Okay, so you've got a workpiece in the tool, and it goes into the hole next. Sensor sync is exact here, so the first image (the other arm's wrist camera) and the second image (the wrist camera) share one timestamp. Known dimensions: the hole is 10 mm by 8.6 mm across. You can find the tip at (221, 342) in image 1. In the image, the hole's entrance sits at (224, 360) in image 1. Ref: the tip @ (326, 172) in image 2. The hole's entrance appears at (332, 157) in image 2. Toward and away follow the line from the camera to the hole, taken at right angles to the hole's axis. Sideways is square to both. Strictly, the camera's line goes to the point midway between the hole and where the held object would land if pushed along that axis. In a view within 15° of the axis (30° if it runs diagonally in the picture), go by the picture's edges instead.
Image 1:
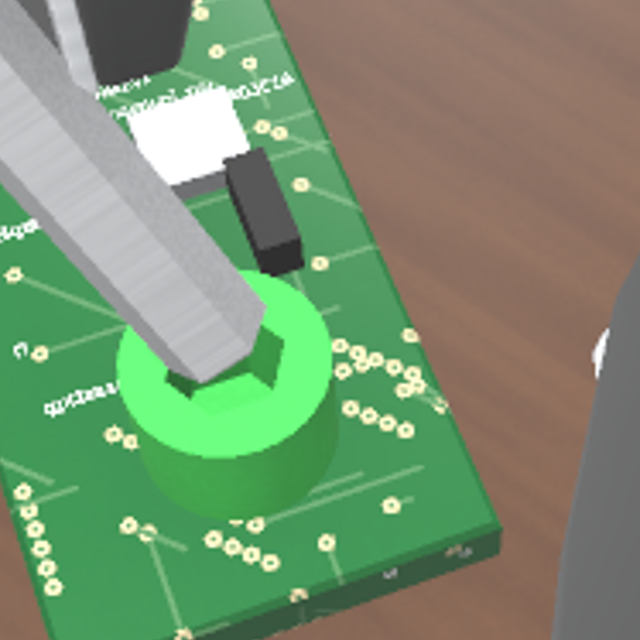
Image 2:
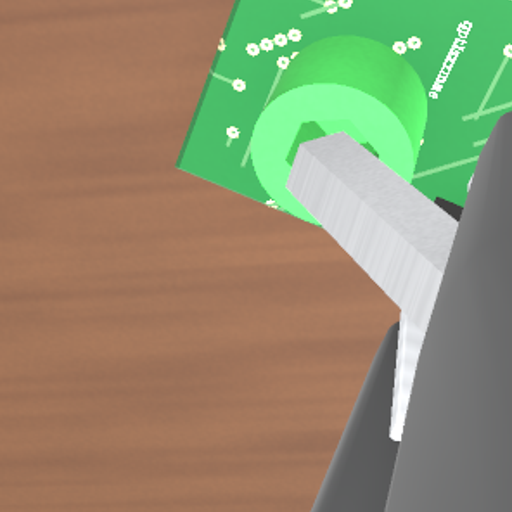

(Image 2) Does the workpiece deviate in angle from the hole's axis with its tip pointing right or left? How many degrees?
left, 25°
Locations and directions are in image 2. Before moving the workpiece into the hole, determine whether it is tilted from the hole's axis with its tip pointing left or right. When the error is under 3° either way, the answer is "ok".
left
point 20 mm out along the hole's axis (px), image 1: (196, 219)
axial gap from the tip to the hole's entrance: 2.8 mm
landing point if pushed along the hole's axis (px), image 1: (225, 360)
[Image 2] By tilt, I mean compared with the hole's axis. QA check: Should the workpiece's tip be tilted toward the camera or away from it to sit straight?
The tip should be tilted 22° toward the camera.
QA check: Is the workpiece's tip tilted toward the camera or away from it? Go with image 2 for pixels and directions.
The tip is tilted 22° away from the camera.
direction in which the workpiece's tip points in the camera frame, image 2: [-0.43, -0.26, 0.86]
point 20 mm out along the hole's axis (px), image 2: (288, 271)
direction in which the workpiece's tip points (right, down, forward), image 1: [0.47, 0.60, 0.64]
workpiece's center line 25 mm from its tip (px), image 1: (20, 108)
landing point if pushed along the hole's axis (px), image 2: (332, 158)
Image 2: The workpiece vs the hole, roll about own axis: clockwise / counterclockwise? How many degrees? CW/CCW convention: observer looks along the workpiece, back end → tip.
0°
